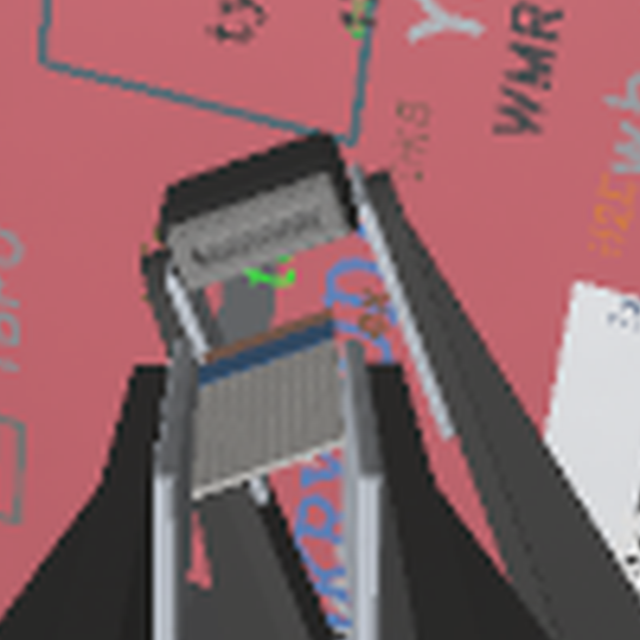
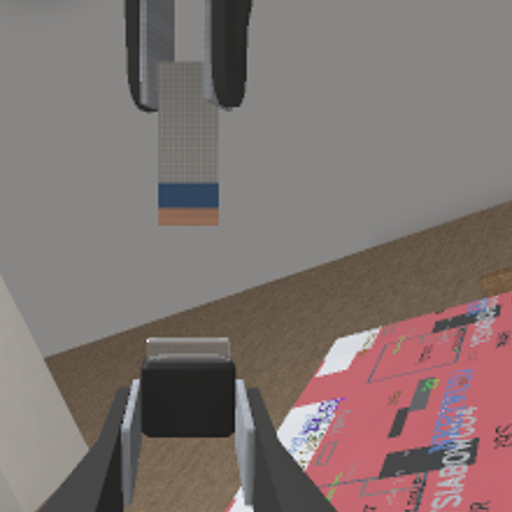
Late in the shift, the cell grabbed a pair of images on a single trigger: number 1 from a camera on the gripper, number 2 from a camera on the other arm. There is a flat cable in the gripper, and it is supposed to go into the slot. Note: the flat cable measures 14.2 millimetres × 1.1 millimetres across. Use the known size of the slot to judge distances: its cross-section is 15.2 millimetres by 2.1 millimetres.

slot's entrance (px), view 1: (258, 238)
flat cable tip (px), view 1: (268, 335)
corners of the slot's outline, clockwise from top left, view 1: (193, 251), (316, 208), (322, 224), (199, 267)
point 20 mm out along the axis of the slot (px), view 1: (257, 285)
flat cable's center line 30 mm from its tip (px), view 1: (267, 438)
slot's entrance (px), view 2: (188, 338)
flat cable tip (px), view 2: (188, 225)
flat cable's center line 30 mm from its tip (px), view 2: (188, 94)
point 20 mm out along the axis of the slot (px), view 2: (188, 257)
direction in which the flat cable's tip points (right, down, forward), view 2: [0.00, 0.99, 0.14]
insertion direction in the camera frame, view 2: [0.00, 0.99, 0.14]
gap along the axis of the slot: 27.6 mm
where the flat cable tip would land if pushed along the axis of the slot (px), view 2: (188, 341)
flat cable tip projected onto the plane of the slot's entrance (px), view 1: (268, 263)
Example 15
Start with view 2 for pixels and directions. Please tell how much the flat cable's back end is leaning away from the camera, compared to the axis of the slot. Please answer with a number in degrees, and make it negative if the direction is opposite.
0
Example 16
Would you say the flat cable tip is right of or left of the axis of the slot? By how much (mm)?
0.0 mm
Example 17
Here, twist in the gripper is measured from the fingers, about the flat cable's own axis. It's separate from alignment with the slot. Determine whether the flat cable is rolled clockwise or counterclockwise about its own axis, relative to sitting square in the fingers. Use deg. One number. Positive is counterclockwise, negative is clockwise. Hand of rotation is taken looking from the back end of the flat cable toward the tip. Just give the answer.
20
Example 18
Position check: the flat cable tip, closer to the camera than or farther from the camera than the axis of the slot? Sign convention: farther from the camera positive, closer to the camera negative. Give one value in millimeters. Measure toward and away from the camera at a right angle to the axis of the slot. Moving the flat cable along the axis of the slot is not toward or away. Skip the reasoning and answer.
-3.3
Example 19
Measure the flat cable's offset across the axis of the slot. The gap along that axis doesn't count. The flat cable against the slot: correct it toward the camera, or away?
away
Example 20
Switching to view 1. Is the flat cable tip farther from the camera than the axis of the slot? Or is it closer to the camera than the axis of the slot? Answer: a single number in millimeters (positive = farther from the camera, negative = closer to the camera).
3.1
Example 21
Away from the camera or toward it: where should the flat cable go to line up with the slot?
Toward it
